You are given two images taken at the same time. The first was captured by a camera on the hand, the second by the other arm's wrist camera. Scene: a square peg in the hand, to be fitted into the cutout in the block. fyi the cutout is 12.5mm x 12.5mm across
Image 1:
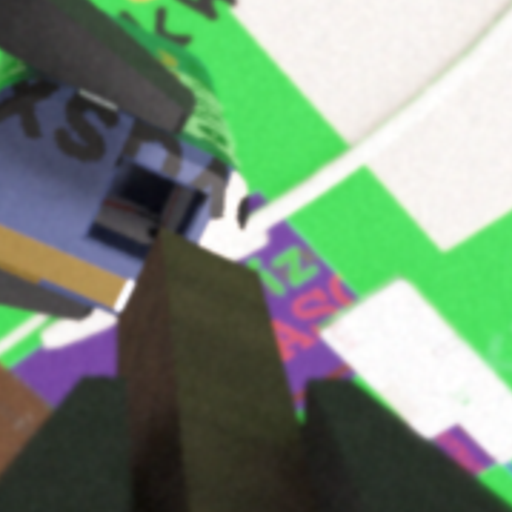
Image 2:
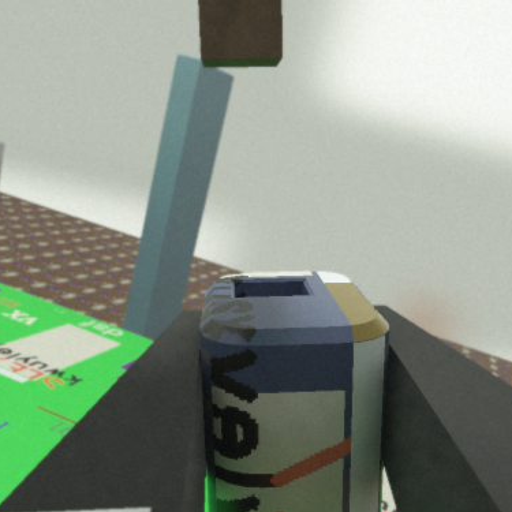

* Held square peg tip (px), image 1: [186, 295]
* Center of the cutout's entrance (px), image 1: [145, 217]
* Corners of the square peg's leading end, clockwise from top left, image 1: [161, 227], [259, 270], [211, 360], [115, 319]
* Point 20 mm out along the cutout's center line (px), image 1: [148, 267]
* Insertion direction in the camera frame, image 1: [-0.04, -0.44, 0.90]
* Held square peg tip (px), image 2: [240, 63]
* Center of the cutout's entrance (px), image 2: [270, 286]
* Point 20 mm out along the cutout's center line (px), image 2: [268, 166]
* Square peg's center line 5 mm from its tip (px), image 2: [240, 28]
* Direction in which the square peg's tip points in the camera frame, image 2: [0.01, 0.96, 0.29]
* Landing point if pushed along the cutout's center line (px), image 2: [246, 284]
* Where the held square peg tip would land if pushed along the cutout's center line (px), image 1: [174, 198]

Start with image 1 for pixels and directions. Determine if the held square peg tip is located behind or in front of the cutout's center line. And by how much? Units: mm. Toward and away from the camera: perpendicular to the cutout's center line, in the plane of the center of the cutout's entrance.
2 mm in front

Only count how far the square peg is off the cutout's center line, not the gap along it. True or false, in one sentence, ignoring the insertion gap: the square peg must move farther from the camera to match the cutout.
True, it must move farther from the camera.

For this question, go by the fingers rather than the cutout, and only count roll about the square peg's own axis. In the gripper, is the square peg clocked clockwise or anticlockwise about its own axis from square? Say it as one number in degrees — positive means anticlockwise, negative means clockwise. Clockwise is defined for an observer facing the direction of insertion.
-24.1

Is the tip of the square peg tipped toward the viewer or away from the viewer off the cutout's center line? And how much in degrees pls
0.0°

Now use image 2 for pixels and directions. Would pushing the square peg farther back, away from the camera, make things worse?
Yes

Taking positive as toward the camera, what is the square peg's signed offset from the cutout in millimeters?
-2 mm
